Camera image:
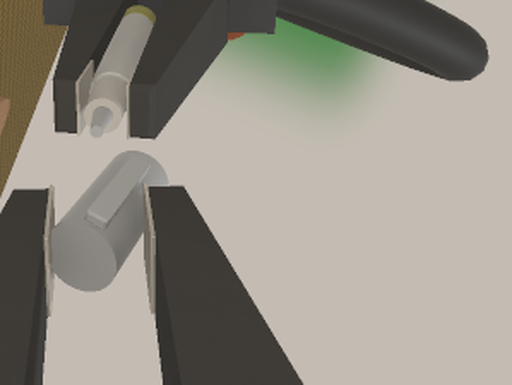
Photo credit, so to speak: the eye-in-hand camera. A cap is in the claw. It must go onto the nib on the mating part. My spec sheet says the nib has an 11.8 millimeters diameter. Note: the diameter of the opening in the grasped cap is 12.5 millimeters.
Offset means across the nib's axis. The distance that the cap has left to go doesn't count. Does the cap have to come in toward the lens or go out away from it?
out
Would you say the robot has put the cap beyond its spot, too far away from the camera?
No
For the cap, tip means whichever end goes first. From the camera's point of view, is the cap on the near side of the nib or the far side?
The near side.
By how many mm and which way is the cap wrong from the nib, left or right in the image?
13.2 mm right
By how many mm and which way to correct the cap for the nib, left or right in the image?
13.2 mm left
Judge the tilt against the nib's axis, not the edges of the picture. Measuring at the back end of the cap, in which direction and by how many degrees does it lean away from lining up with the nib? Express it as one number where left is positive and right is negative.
+13°
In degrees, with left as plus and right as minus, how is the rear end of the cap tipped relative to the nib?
+13°
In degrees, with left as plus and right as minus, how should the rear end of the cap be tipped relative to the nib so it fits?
-13°
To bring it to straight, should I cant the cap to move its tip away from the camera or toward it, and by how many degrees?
Tip away from the camera, 4°
